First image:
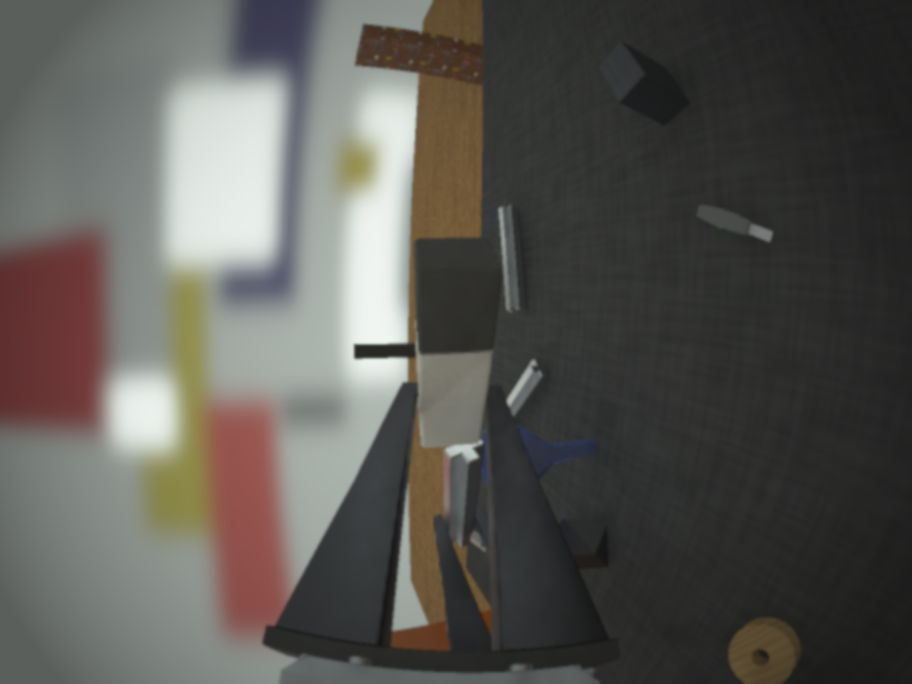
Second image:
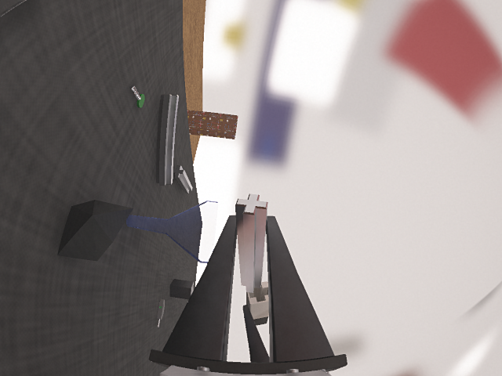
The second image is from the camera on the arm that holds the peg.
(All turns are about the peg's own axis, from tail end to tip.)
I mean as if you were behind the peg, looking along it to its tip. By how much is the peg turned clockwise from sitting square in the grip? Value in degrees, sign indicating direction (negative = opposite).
9

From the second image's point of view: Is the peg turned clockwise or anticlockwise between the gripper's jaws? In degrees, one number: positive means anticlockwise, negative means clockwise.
-9

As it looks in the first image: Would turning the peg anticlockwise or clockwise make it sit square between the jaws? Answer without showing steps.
clockwise

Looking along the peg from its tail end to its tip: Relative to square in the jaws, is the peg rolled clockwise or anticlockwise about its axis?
clockwise
